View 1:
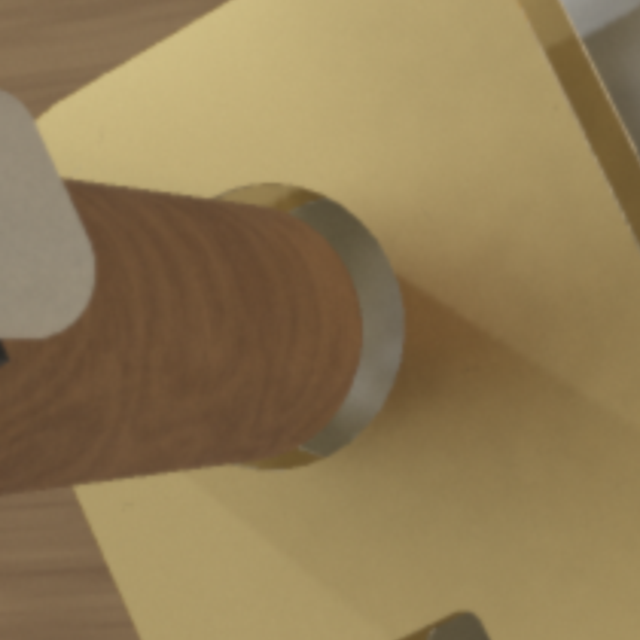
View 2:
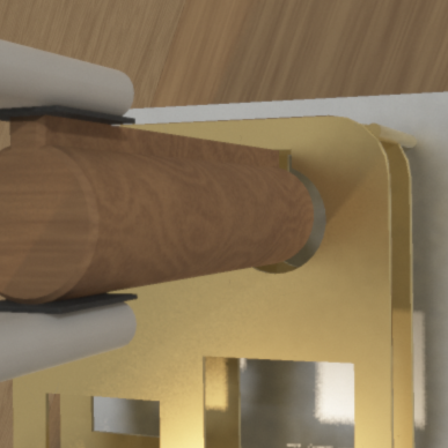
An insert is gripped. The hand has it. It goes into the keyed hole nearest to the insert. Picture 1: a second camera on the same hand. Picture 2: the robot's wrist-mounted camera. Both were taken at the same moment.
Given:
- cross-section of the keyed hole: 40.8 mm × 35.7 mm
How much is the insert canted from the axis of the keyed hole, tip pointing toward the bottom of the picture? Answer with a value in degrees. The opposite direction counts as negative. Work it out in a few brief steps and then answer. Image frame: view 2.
Tip at [269, 215]
50 mm back along its center line: [197, 217]
If it were straight, that would be at [197, 217]
The difference has a component of 0.1 px toward the bottom of the picture
At about 3.72 px/mm, that's 0.1 / 3.72 = 0.0 mm
Its tail end leans asin(0.0 / 50) = 0° that way
Answer: 0
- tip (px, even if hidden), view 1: [245, 332]
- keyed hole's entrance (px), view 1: [267, 326]
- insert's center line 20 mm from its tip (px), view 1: [178, 332]
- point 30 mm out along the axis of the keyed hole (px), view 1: [166, 326]
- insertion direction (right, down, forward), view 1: [0.32, 0.00, 0.95]
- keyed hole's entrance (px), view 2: [274, 219]
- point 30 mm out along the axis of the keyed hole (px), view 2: [235, 221]
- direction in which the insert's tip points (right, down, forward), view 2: [0.32, 0.00, 0.95]
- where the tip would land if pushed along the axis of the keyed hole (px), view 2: [274, 214]
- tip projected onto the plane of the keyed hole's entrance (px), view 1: [257, 332]
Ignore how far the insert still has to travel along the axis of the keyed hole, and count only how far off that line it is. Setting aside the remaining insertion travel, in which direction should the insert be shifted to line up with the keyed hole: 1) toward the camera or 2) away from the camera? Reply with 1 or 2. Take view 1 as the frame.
1
